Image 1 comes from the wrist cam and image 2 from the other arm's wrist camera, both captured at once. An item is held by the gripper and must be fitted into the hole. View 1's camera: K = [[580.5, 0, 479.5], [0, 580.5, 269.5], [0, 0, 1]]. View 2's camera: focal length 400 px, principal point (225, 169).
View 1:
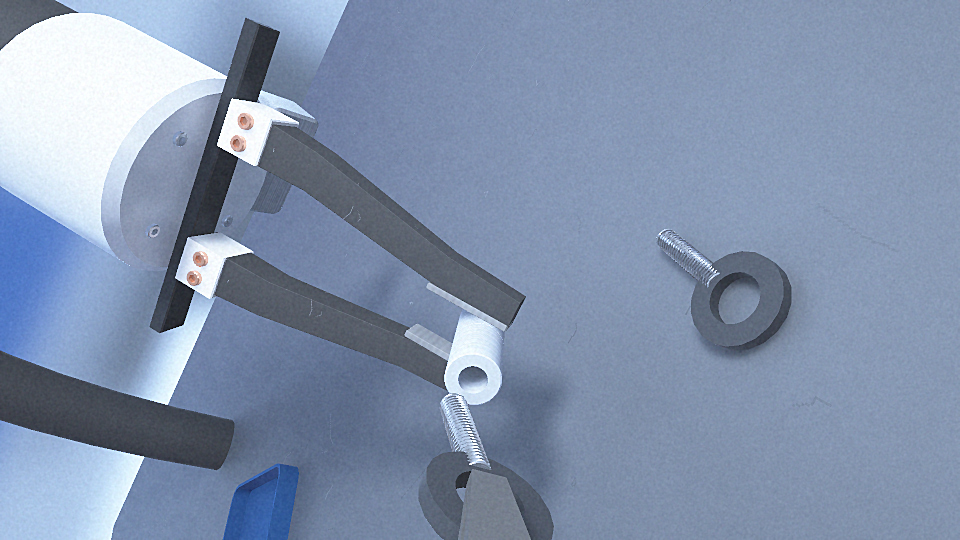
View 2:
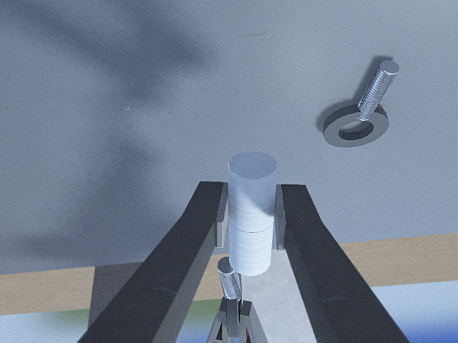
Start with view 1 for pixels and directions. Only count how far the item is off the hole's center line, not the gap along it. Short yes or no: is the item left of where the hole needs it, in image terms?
Yes
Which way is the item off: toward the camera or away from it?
Away from the camera, 8.1 mm.
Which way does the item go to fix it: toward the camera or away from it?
Toward the camera, 8.1 mm.
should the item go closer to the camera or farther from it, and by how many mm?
closer to the camera, 8.1 mm
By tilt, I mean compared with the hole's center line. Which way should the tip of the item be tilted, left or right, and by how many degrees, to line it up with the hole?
Right, 16.4 degrees
